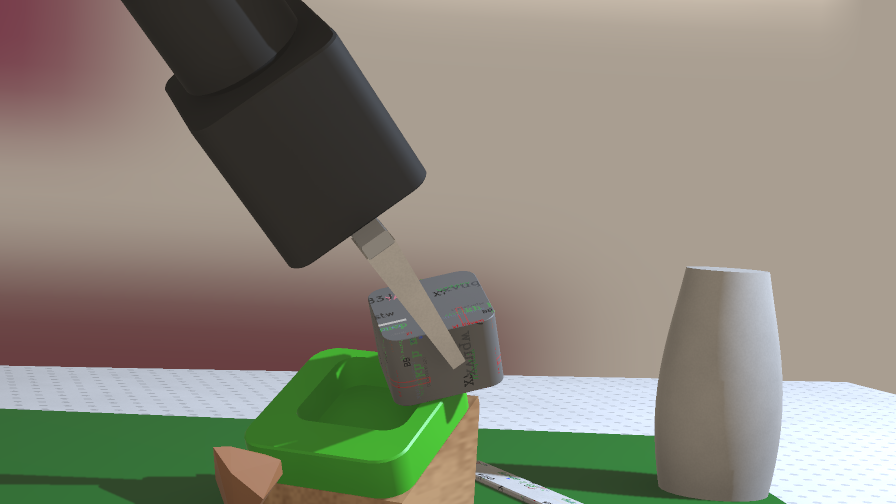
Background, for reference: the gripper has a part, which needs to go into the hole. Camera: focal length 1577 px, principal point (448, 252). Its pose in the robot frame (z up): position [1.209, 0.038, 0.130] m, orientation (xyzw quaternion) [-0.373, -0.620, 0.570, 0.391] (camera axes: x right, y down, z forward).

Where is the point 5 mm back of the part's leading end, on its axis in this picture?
(438, 357)
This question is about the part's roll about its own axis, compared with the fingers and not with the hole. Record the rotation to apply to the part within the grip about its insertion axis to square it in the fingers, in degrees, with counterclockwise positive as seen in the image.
+7°
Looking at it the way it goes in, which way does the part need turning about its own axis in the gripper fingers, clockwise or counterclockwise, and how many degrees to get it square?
7° counterclockwise
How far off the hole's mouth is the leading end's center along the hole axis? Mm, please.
0.1 mm
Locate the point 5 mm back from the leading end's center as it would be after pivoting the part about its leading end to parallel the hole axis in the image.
(438, 357)
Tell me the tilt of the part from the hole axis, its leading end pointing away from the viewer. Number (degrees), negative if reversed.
0
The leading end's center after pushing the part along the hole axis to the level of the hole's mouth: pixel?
(440, 368)
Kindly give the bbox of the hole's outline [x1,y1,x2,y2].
[289, 354, 448, 432]
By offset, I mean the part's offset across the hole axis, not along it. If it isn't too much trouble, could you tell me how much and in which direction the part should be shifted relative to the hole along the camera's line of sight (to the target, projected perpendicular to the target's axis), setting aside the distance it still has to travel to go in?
8.0 mm toward the camera
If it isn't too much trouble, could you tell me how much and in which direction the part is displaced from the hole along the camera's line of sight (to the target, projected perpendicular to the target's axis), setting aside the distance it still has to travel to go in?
8.0 mm away from the camera
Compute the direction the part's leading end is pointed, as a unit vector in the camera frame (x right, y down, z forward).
[0.14, 0.88, 0.45]
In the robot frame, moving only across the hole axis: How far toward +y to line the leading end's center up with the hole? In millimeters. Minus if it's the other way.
-20.8
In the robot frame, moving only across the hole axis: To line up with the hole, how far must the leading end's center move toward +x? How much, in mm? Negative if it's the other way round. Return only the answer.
19.1
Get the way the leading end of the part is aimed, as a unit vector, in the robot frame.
[-0.45, 0.00, -0.89]
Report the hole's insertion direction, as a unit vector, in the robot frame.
[-0.45, 0.00, -0.89]
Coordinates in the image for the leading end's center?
(440, 368)
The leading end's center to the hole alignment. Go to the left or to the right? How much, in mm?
left, 28.8 mm
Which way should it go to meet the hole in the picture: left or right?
Left
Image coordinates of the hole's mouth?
(370, 392)
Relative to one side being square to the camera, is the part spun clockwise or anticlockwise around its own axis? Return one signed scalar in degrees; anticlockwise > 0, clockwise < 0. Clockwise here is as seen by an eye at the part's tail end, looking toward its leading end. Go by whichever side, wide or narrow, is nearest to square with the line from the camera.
8
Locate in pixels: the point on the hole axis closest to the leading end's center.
(370, 391)
